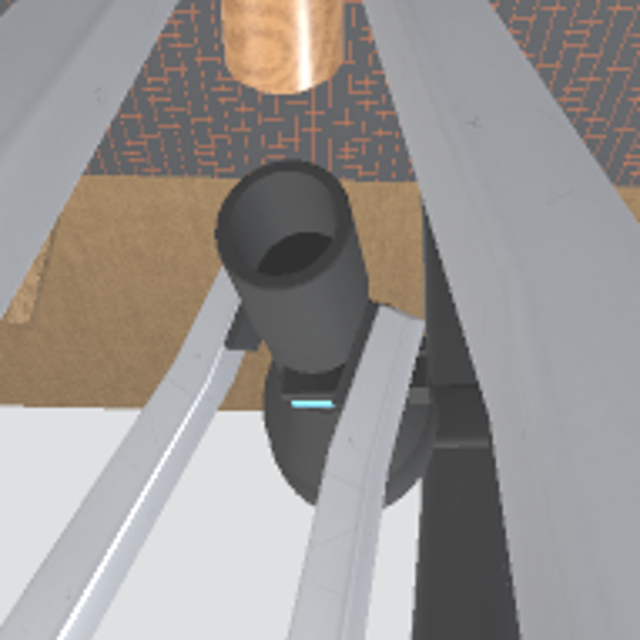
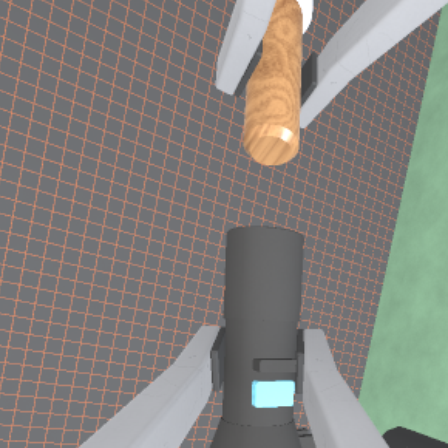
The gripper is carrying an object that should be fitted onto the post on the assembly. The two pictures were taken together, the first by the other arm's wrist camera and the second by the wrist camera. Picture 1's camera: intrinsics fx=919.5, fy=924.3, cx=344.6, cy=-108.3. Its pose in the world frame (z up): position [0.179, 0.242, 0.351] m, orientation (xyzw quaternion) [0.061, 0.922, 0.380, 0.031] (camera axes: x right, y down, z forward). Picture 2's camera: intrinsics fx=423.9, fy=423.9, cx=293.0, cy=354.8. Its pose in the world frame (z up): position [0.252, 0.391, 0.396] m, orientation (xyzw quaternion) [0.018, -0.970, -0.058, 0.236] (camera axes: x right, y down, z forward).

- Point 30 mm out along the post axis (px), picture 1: [290, 225]
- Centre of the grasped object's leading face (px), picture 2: [265, 235]
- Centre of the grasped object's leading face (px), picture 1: [282, 221]

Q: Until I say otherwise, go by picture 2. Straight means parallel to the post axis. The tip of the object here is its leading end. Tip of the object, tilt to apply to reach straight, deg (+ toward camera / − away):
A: -17°
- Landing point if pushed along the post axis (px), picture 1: [276, 72]
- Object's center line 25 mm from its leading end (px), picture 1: [309, 294]
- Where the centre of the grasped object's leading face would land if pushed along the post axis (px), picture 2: [269, 147]
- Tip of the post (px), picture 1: [284, 65]
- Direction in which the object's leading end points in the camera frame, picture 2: [0.05, -1.00, -0.07]
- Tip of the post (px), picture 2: [270, 151]
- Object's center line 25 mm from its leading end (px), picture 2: [261, 328]
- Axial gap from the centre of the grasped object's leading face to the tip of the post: 28 mm

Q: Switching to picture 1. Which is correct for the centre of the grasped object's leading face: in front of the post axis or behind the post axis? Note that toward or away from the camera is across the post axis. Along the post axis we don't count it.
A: In front
